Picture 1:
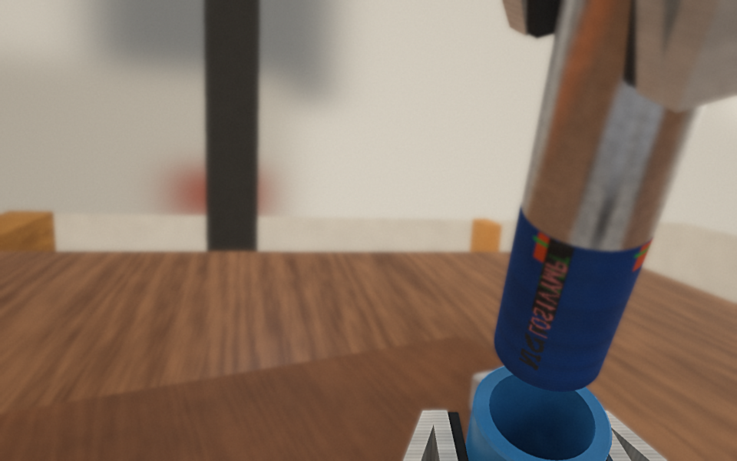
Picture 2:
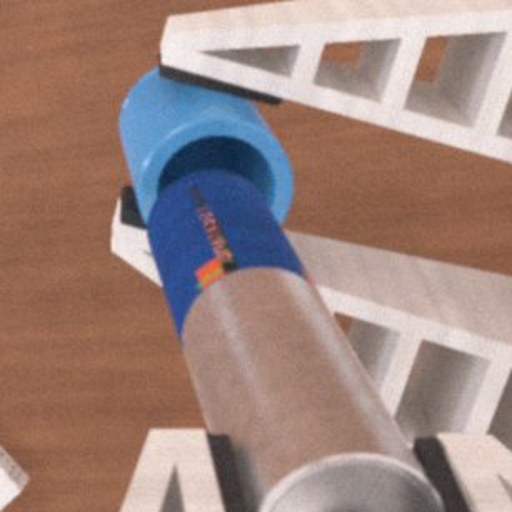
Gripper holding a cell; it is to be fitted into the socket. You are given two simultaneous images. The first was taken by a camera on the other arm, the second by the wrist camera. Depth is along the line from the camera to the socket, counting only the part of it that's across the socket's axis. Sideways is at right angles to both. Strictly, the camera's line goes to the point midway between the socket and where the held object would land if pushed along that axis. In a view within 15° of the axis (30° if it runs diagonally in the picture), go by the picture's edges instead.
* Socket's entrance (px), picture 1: [541, 412]
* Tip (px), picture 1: [545, 350]
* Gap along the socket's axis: 10.0 mm
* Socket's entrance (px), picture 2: [216, 191]
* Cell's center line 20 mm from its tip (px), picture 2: [249, 318]
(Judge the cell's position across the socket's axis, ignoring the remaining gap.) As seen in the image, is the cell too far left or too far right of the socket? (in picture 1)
Too far left
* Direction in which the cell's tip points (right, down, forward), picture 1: [0.01, 0.81, 0.58]
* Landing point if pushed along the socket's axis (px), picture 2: [193, 190]
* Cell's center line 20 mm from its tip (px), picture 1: [580, 232]
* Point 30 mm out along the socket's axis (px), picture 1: [592, 243]
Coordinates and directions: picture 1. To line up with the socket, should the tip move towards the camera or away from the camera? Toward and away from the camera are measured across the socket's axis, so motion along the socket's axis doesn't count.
Towards
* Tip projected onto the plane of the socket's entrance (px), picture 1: [532, 397]
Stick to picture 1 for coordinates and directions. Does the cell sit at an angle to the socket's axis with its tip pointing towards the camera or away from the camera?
Away
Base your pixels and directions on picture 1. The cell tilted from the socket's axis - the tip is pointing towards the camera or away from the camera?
Away
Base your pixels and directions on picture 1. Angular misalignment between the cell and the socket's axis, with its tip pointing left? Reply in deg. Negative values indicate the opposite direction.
0.5
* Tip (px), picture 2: [207, 225]
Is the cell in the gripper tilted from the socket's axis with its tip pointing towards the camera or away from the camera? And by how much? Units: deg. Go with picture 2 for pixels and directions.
1.4° towards
